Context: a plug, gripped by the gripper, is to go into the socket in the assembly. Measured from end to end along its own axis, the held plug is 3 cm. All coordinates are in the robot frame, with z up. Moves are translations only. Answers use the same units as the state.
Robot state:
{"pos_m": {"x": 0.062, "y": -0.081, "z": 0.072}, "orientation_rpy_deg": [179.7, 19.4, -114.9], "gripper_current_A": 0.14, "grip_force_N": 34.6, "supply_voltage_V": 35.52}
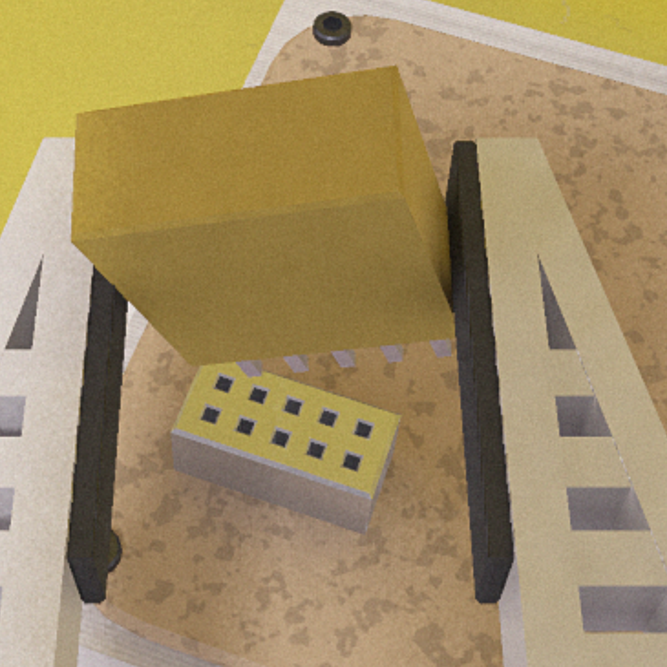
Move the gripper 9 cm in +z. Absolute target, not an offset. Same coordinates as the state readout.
{"x": 0.062, "y": -0.081, "z": 0.162}
